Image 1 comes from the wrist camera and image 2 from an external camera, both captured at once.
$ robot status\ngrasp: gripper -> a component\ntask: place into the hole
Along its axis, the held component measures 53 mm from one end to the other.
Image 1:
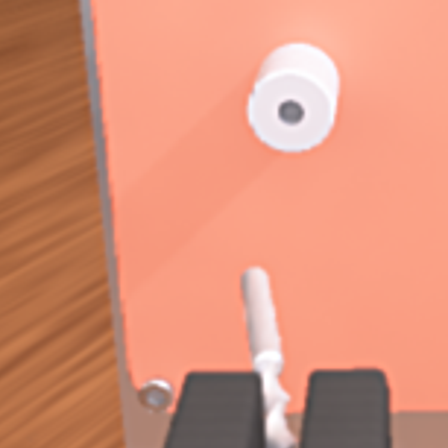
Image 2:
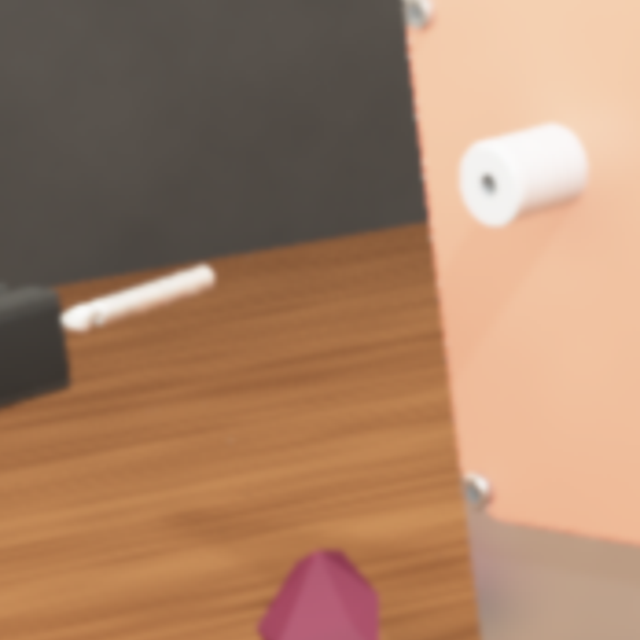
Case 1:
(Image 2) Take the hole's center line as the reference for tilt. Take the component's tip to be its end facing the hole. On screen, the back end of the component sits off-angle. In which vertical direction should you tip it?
Up
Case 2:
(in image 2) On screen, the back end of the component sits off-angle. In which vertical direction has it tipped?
Down
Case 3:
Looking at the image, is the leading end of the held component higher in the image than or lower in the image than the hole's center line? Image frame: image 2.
lower
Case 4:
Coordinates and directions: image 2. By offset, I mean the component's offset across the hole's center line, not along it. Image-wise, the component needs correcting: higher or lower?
Higher
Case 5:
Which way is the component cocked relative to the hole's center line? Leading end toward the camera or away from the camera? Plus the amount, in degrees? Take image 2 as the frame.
away, 10°
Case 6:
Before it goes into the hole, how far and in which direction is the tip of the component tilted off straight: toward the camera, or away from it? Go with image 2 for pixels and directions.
10° away from the camera
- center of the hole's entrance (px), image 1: (290,112)
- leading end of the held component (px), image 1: (253,279)
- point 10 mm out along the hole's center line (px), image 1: (285,132)
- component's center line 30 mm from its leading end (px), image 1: (272,397)
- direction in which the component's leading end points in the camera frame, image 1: [-0.16, -0.34, 0.93]
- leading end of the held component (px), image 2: (206,277)
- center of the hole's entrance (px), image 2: (488,185)
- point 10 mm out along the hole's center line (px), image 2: (444,197)
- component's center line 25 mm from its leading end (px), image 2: (90,316)
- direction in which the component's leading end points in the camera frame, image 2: [0.54, -0.15, 0.82]
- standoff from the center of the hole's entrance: 59.9 mm
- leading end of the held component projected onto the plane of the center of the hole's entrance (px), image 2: (489,197)
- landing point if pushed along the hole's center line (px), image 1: (290,124)
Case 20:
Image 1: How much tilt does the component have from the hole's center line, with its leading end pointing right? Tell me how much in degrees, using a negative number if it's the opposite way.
-9
